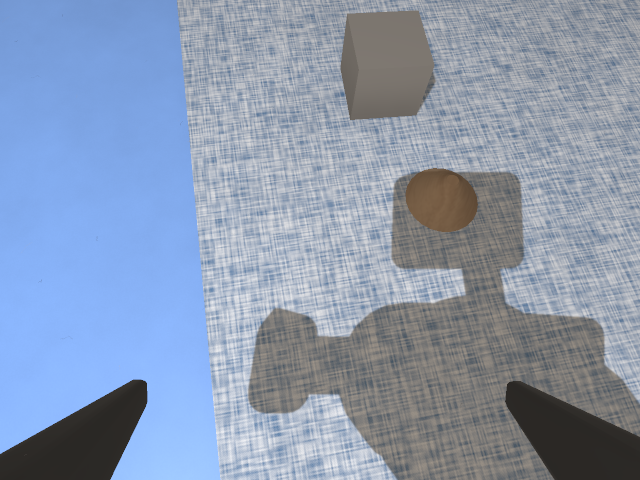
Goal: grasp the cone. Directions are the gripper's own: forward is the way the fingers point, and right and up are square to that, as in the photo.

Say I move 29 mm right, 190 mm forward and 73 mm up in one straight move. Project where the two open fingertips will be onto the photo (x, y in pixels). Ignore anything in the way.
(281, 135) and (434, 139)

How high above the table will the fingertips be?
29 mm

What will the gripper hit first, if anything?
Nothing
